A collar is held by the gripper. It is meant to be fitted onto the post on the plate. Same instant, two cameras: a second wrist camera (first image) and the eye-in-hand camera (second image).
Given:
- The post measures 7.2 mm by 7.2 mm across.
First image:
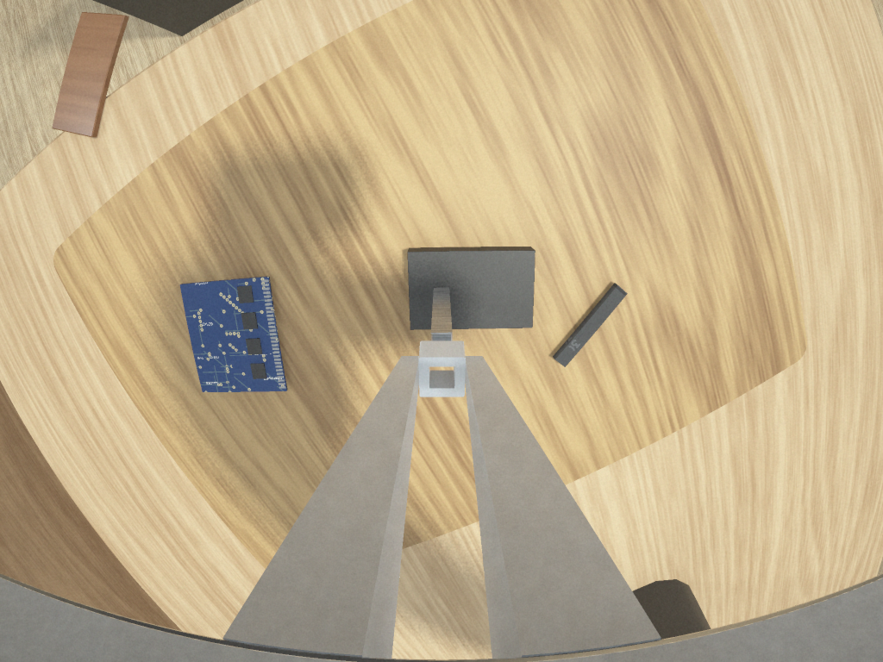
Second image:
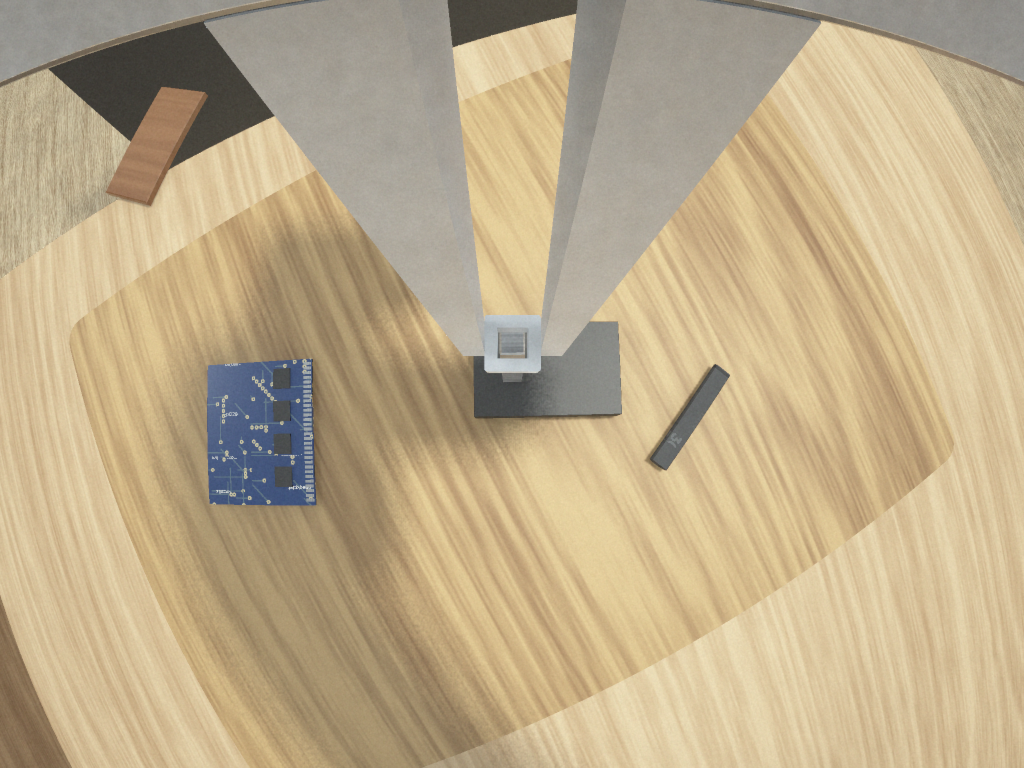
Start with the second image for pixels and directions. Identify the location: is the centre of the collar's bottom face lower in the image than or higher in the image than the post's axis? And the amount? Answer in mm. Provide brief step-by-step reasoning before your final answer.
Leading end at x=512, y=346, post at x=512, y=342
Gap along the axis ≈ 8.0 mm
Pushed straight on, it lands at x=512, y=351
Its miss has a component of 9.8 px toward the bottom of the picture
Scale that way ≈ 3.49 px/mm
Offset = 9.8 / 3.49 = 2.8 mm
Answer: 2.8 mm lower
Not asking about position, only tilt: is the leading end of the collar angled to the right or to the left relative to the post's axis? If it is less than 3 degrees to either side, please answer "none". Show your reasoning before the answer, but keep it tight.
Leading end at x=512, y=346
10 mm back along its center line: x=512, y=343
If it were straight, that would be at x=512, y=339
The difference has a component of 0.1 px to the right
At about 3.99 px/mm, that's 0.1 / 3.99 = 0.0 mm
Its tail end leans asin(0.0 / 10) = 0° that way
Answer: none
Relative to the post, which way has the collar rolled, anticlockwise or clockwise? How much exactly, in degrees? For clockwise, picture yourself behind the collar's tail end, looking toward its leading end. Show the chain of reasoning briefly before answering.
Across its leading end, its midline runs from x=486, y=346 to x=538, y=346
Matched to the post, that would run from x=486, y=347 to x=538, y=346
So it's rolled about 1° clockwise
Answer: 1 degree clockwise
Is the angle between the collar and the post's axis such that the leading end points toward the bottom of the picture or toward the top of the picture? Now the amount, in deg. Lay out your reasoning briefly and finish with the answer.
Leading end at x=512, y=346
10 mm back along its center line: x=512, y=343
If it were straight, that would be at x=512, y=339
The difference has a component of 4.1 px toward the bottom of the picture
At about 3.91 px/mm, that's 4.1 / 3.91 = 1.0 mm
Its tail end leans asin(1.0 / 10) = 6° that way, so its leading end points toward the top of the picture
Answer: 6 degrees up
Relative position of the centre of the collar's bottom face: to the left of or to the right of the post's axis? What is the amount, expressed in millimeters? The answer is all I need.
0.0 mm
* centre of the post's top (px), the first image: x=441, y=343
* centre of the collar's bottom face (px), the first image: x=441, y=359
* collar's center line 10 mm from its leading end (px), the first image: x=442, y=375
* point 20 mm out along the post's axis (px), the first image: x=441, y=366
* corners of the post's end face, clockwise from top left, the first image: x=432, y=334, x=450, y=334, x=450, y=351, x=432, y=351
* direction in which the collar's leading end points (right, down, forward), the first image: [0.00, -0.42, 0.91]
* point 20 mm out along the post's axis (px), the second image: x=512, y=326
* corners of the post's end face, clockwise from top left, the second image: x=501, y=331, x=523, y=331, x=523, y=352, x=501, y=352
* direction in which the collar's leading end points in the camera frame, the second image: [0.00, 0.02, 1.00]
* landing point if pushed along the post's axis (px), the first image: x=441, y=350
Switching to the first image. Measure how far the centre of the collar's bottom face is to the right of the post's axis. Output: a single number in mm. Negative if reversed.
0.0
